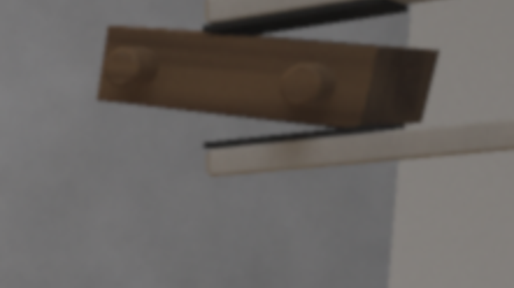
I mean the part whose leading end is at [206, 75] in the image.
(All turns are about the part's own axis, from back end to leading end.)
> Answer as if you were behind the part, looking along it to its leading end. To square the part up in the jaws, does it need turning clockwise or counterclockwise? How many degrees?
clockwise, 13 deg
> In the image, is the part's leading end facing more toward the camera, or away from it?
toward
